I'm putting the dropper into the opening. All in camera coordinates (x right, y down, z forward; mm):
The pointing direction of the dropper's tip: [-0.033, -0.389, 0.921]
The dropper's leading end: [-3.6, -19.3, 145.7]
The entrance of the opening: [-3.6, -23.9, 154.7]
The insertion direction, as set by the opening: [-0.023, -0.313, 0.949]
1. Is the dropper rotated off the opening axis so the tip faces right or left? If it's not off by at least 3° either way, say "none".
none
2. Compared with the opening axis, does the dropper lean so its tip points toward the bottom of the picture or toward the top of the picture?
up
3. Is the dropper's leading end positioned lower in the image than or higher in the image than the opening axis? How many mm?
1.6 mm lower
